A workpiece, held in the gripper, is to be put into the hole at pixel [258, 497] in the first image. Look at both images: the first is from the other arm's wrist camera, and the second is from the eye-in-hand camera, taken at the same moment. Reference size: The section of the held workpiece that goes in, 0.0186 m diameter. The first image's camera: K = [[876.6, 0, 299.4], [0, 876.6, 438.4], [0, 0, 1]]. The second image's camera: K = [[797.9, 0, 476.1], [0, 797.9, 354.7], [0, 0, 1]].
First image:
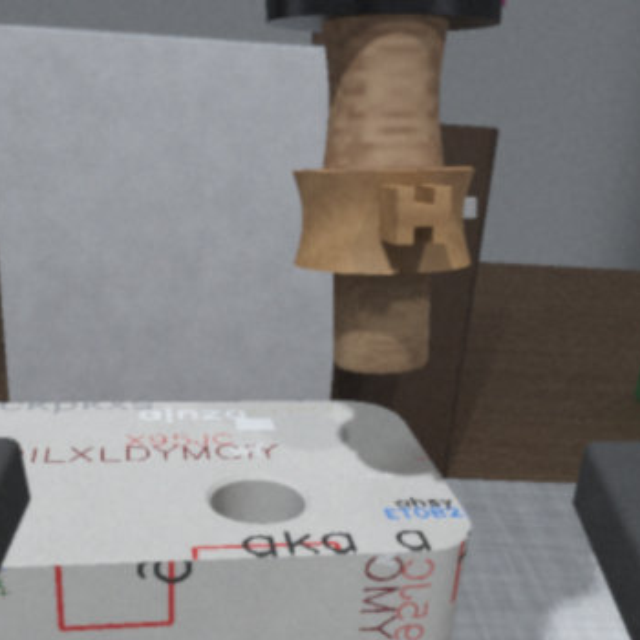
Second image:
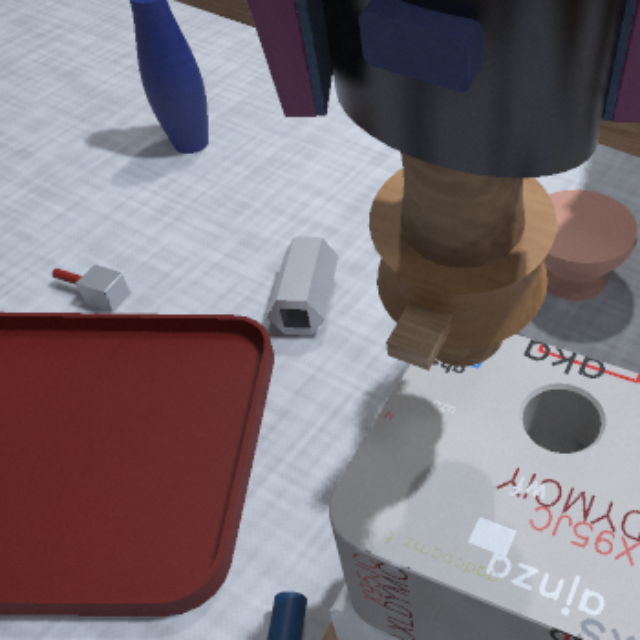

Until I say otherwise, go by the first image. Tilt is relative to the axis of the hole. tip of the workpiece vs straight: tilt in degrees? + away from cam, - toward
-7°
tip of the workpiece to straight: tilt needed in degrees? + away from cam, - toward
+7°
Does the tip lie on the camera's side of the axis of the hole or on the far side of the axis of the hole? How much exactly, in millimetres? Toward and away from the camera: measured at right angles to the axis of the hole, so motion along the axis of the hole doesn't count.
far side, 11.1 mm
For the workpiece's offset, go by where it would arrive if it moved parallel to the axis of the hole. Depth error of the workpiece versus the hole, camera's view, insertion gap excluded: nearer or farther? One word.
farther
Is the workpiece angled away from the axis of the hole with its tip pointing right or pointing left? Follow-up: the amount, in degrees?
right, 5°
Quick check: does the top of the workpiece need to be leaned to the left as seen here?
No.
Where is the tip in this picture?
(379, 362)
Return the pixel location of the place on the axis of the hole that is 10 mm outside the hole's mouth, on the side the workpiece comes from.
(260, 452)
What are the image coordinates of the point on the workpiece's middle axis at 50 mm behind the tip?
(383, 90)
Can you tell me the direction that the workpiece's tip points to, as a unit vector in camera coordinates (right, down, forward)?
[0.01, 0.95, 0.31]
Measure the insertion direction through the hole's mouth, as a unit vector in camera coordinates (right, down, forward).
[-0.07, 0.91, 0.42]
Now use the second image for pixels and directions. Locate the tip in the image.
(461, 331)
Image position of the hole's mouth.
(562, 417)
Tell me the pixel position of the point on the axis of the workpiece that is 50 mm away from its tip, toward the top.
(463, 162)
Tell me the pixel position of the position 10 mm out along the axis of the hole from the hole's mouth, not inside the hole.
(566, 392)
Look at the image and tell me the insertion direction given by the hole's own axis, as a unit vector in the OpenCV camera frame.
[-0.02, 0.65, 0.76]
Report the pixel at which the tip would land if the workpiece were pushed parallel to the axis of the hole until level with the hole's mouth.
(461, 404)
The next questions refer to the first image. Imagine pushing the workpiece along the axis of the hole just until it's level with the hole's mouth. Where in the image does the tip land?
(366, 480)
